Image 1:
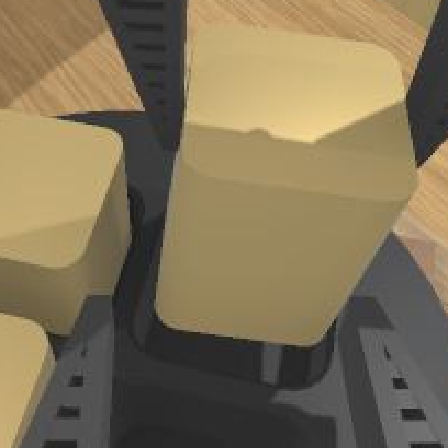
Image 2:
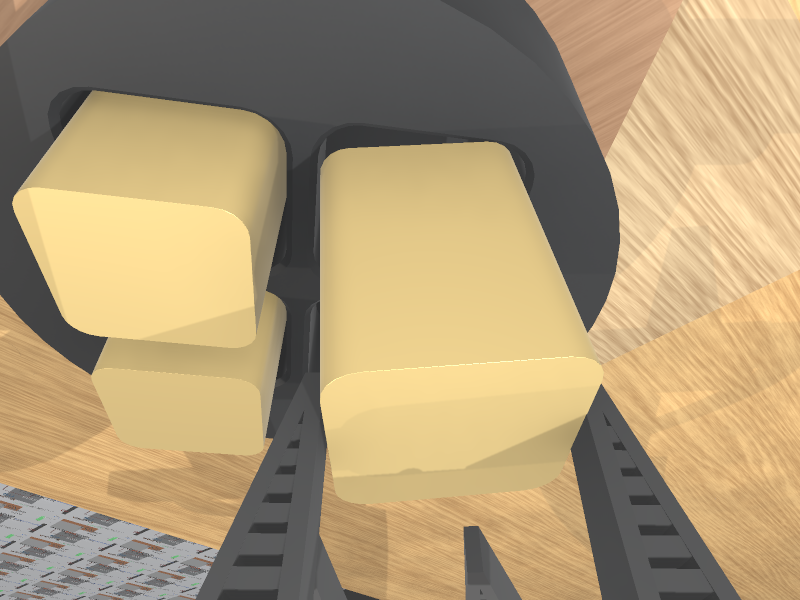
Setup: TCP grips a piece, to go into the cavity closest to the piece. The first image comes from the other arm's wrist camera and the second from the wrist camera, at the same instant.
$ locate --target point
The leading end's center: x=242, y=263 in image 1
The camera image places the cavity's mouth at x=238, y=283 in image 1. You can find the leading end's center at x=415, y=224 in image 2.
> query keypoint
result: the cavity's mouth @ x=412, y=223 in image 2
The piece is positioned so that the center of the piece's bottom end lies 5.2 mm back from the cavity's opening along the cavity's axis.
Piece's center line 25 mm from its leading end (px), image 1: x=259, y=217
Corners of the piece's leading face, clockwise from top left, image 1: x=169, y=189, x=321, y=210, x=327, y=350, x=151, y=326
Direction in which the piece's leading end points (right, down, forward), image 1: [-0.09, 0.59, 0.80]
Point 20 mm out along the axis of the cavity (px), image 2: x=413, y=271
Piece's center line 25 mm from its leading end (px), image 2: x=426, y=285
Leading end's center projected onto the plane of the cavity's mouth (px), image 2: x=415, y=212
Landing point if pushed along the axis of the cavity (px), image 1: x=241, y=272

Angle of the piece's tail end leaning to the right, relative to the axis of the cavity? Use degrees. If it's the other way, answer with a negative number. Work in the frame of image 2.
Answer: +5.7

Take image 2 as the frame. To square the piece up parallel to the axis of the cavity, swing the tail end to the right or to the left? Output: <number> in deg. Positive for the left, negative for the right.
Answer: +5.7

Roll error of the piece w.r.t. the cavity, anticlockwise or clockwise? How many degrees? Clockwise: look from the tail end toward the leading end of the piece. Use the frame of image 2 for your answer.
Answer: 8.0 deg anticlockwise

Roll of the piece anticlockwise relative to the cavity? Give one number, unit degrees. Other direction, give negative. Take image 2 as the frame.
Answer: +8.0

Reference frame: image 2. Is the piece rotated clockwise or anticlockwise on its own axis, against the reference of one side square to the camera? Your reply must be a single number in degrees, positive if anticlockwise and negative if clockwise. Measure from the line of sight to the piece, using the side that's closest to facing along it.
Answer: -9.8

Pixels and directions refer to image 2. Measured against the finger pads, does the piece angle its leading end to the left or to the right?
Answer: Left

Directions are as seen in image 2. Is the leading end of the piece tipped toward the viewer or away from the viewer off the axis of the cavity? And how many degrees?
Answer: 1.5 deg away

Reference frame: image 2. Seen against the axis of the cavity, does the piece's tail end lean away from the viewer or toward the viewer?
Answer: Toward

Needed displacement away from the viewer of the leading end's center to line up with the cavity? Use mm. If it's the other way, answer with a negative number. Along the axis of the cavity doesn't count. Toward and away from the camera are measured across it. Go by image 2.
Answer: +4.2

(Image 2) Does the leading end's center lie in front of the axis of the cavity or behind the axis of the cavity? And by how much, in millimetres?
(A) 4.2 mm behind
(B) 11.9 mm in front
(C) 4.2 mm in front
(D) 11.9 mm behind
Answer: C
